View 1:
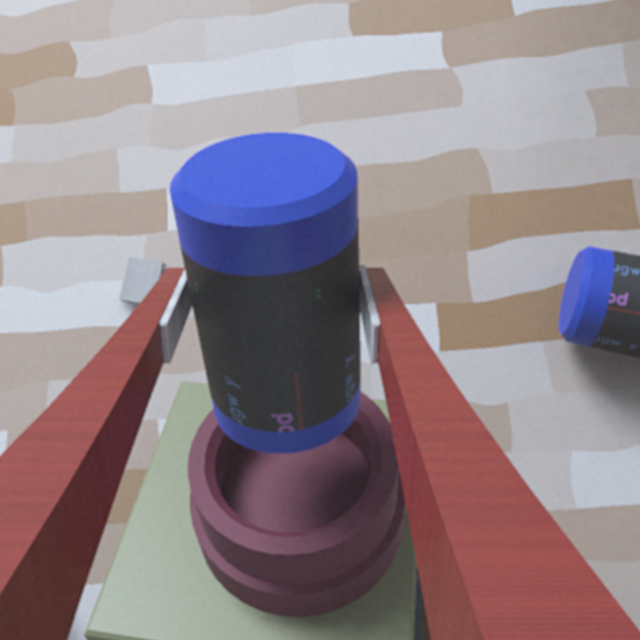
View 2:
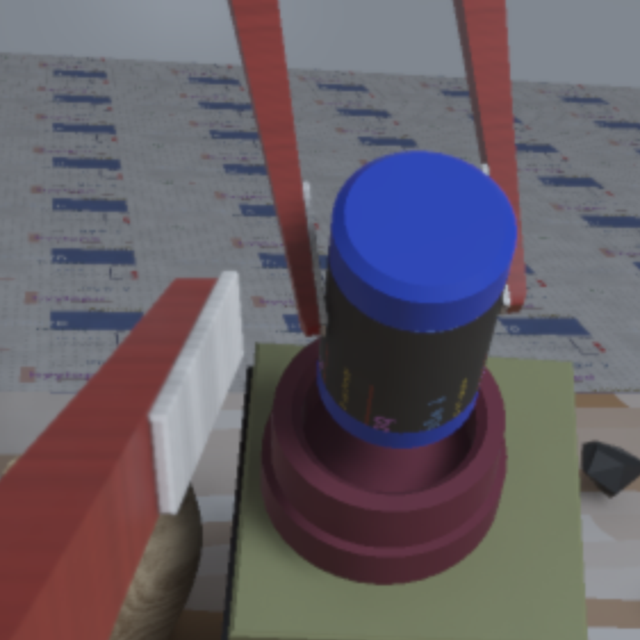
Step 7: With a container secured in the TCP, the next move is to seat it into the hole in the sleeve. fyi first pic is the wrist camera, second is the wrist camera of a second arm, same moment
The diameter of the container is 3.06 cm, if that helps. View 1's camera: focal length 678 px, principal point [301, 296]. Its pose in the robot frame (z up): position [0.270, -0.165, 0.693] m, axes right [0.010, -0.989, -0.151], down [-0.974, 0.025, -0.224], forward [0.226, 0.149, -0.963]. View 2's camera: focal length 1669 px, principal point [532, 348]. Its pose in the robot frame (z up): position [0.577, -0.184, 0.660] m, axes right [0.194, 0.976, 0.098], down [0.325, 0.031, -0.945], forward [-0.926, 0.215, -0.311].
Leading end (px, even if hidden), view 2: [397, 382]
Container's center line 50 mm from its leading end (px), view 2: [423, 231]
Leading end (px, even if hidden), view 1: [287, 402]
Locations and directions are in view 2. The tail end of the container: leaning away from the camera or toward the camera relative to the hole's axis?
Toward
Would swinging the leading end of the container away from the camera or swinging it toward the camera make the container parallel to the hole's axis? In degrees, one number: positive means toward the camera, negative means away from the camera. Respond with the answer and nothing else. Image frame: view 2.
+6
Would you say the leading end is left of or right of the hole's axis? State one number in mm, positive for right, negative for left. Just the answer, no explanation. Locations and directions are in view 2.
+0.7
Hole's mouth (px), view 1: [292, 453]
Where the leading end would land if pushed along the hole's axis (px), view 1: [292, 441]
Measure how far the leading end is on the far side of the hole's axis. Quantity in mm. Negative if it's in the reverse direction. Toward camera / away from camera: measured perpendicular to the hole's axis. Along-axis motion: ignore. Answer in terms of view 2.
-2.9
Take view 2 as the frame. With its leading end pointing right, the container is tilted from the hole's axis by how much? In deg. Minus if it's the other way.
-1
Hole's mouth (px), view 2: [390, 411]
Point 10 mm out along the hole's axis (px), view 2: [394, 382]
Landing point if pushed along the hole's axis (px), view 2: [392, 424]
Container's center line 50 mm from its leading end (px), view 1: [264, 187]
